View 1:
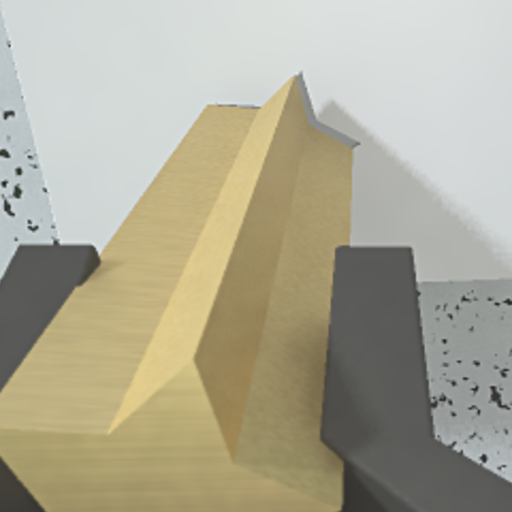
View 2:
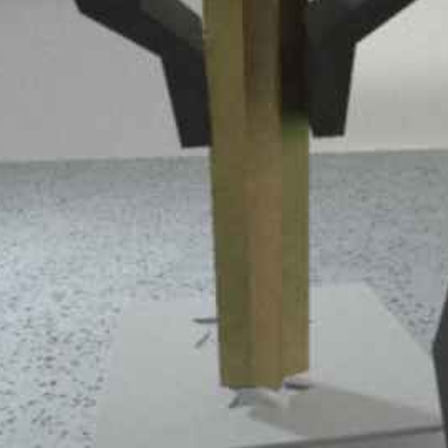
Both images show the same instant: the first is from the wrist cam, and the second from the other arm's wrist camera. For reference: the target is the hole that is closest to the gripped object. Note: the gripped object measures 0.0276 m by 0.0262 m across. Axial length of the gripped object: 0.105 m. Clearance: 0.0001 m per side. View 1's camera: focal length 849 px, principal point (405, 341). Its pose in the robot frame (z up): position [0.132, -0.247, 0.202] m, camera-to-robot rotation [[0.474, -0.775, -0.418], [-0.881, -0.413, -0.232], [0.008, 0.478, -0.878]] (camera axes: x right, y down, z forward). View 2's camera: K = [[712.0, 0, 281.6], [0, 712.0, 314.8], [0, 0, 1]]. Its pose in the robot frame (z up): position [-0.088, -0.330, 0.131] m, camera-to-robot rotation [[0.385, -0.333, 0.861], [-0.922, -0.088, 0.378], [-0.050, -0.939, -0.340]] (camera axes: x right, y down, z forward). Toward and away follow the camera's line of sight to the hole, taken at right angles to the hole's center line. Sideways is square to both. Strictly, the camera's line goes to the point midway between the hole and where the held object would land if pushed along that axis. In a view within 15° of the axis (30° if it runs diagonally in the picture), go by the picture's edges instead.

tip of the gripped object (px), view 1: (275, 149)
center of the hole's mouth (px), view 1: (285, 146)
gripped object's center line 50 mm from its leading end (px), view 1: (242, 249)
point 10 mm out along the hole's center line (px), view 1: (278, 161)
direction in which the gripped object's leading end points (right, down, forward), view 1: [-0.05, -0.47, 0.88]
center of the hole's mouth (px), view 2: (265, 391)
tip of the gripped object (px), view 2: (259, 373)
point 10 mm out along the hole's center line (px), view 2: (262, 360)
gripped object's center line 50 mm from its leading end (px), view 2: (255, 202)
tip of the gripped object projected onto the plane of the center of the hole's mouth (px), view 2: (261, 390)
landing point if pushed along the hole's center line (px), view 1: (279, 141)
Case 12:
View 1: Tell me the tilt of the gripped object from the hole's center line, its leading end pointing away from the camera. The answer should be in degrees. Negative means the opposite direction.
1
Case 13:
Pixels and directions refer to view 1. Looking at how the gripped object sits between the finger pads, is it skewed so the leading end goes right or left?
left
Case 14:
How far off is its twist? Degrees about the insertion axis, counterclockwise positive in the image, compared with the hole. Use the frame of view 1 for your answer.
-3
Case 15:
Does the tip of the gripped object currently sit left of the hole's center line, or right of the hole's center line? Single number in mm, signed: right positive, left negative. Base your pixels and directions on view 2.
-1
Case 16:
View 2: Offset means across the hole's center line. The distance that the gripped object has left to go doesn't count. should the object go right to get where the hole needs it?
yes
